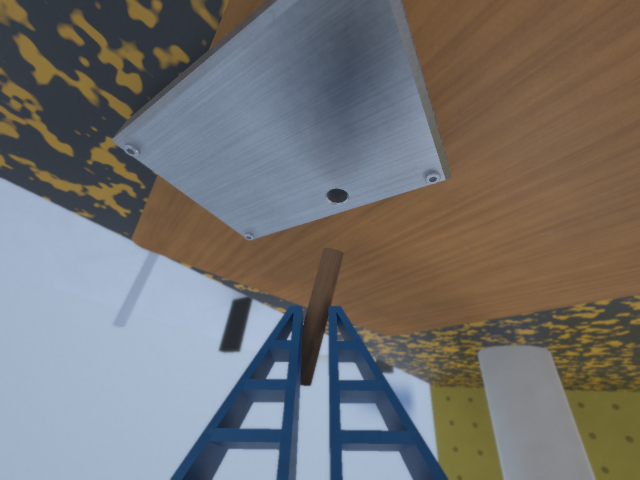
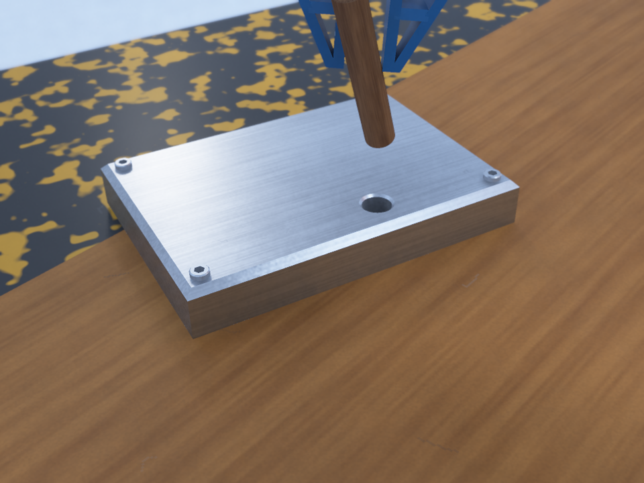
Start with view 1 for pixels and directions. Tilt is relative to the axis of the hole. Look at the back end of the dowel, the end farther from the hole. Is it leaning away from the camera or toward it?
Away

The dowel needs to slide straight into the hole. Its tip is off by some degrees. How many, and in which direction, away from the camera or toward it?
20 degrees, toward the camera.

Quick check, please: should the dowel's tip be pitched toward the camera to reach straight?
No

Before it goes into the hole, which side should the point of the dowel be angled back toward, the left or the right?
It should be angled back toward the left.

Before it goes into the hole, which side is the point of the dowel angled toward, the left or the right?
It's angled toward the right.

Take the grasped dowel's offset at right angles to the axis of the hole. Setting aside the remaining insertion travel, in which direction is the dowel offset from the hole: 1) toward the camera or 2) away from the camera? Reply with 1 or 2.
2

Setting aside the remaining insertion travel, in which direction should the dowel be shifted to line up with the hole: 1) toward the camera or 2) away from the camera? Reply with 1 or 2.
1
